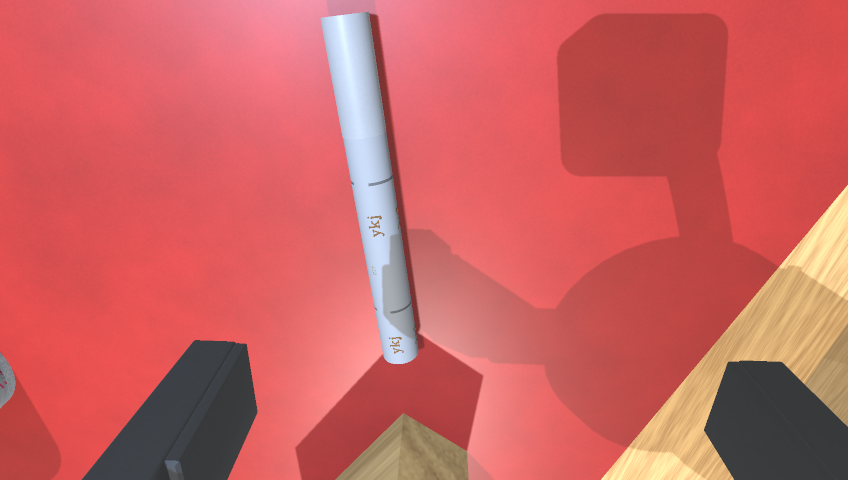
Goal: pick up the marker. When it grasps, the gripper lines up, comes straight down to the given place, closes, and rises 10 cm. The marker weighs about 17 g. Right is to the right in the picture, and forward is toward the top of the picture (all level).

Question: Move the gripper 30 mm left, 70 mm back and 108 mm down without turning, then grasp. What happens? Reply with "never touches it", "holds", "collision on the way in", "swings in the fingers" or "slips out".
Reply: holds

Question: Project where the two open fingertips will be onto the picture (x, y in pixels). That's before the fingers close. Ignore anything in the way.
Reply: (291, 335) and (485, 342)
